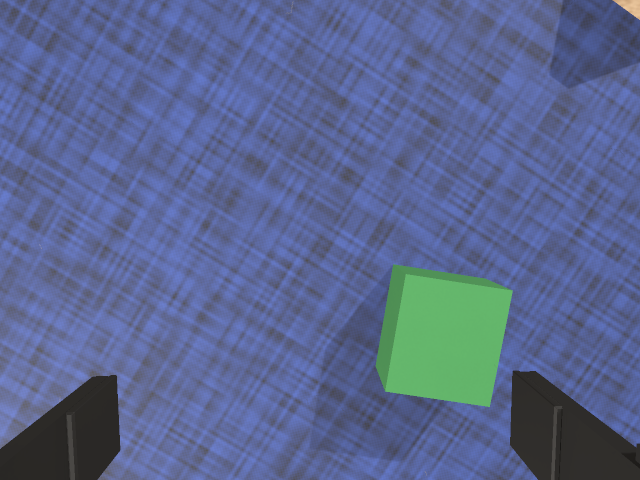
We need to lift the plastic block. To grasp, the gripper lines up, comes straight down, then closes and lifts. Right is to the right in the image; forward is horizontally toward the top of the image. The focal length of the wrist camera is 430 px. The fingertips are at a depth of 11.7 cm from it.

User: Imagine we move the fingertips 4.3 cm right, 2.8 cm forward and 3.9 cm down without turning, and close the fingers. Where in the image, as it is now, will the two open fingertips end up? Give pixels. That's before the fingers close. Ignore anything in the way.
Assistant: (286, 283) and (581, 281)

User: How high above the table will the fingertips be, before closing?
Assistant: 0.8 cm

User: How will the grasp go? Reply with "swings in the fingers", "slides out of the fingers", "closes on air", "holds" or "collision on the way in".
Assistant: holds

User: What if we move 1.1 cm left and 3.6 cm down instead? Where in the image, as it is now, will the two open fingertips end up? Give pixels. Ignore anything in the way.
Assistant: (133, 362) and (432, 358)

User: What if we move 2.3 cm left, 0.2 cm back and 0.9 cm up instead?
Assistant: (8, 438) and (436, 432)

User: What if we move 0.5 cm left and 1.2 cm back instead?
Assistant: (104, 456) and (491, 451)

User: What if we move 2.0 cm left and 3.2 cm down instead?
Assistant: (101, 367) and (410, 364)

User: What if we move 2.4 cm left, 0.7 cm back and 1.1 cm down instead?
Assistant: (57, 418) and (414, 413)

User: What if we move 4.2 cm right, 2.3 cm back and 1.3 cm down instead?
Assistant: (279, 464) and (623, 459)

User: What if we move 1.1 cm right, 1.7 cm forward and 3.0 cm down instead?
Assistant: (188, 322) and (503, 318)

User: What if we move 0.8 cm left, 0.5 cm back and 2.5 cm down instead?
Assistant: (130, 389) and (450, 386)
